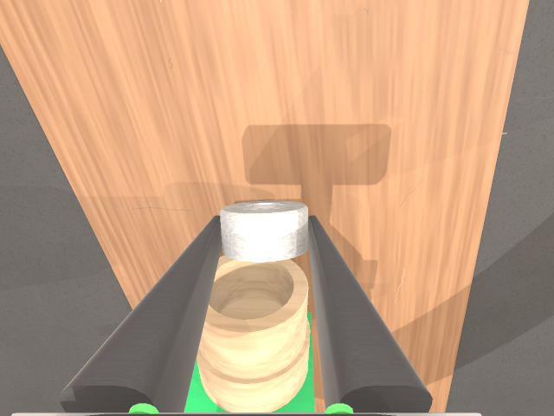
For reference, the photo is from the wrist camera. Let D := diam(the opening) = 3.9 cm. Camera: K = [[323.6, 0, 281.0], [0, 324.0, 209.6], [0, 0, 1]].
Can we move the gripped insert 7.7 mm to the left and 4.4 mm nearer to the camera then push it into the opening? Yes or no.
No. Swing the gripped insert's rear end 20.5° nearer to the camera, pivoting on its leading end. Then make that move, and slide it straight in.
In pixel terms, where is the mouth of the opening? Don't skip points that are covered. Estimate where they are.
(249, 284)
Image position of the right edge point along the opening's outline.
(293, 281)
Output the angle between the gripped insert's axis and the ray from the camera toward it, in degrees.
74.0°
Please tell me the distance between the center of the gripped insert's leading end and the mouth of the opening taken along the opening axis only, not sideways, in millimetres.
16.0 mm
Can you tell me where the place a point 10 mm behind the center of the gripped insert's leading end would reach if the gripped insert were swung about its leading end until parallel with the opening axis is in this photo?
(265, 228)
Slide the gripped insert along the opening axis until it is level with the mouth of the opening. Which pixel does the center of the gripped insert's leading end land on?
(266, 276)
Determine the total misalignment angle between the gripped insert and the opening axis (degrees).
20.5°
